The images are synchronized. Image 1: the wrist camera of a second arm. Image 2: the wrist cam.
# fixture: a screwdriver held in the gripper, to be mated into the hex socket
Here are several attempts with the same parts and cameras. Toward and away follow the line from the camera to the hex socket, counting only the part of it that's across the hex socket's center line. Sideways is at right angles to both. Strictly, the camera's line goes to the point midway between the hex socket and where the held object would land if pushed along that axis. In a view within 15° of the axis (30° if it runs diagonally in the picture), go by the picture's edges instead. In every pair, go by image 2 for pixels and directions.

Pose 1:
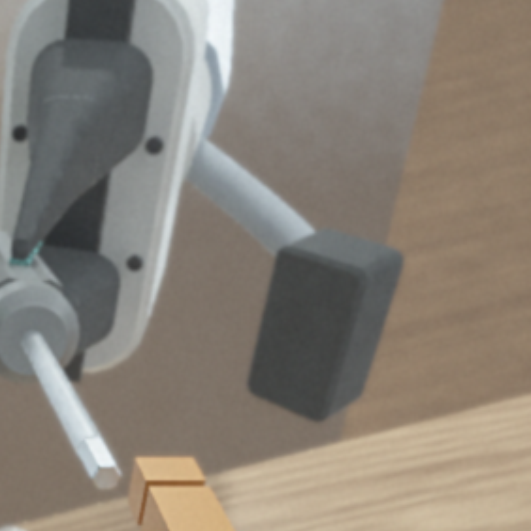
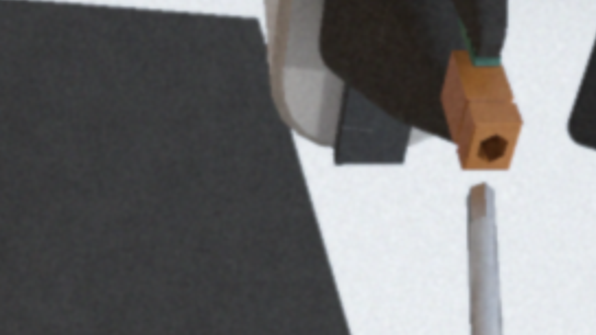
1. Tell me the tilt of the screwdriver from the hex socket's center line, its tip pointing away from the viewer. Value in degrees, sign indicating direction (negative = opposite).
4

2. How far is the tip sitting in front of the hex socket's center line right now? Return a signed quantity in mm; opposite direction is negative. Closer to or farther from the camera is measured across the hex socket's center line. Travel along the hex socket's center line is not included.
-6

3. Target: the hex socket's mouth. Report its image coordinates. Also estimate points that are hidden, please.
(492, 148)

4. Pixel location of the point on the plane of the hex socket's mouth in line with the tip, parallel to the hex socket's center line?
(479, 191)

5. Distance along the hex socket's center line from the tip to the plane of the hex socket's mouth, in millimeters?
1 mm

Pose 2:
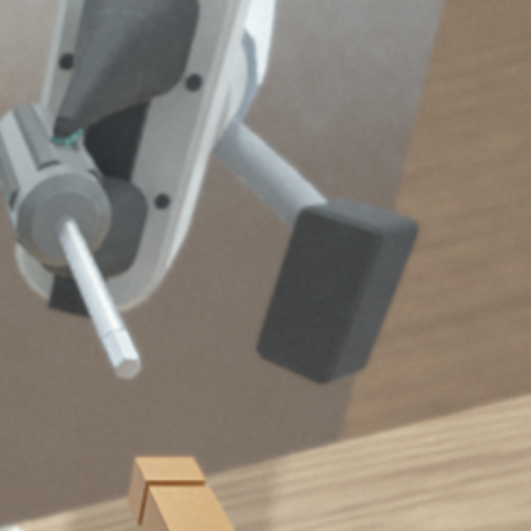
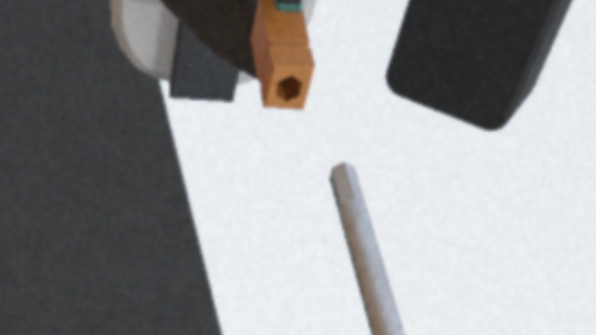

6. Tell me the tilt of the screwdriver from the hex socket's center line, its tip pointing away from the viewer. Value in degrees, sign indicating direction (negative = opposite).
1

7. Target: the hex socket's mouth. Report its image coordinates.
(288, 88)

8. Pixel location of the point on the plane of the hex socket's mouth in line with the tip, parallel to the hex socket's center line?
(322, 88)

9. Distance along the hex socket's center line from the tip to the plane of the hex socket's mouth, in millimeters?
23 mm

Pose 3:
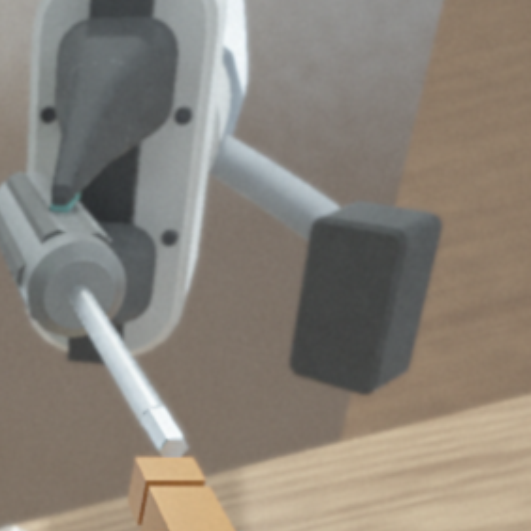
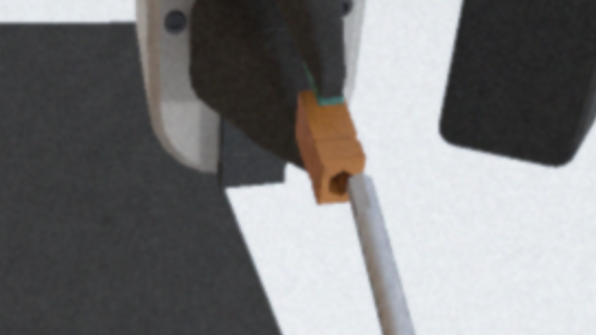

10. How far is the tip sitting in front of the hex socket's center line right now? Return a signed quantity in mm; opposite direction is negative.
3

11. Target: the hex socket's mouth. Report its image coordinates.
(341, 183)

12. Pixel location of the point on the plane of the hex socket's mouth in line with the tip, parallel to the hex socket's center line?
(352, 163)

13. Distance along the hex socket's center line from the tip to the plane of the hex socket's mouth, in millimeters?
6 mm

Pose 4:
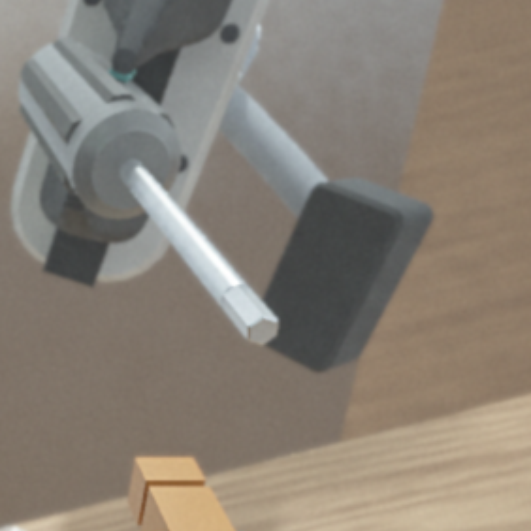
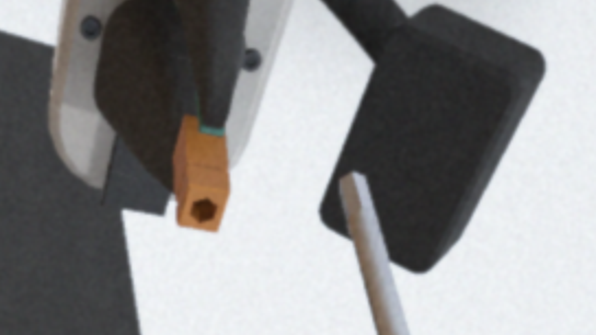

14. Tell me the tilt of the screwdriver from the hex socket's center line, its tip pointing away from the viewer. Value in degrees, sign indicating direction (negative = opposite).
-2

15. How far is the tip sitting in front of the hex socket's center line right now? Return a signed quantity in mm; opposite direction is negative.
0

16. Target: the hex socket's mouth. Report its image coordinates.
(203, 210)

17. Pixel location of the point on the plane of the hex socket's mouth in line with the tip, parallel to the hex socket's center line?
(349, 175)

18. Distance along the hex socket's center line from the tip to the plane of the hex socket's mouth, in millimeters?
2 mm
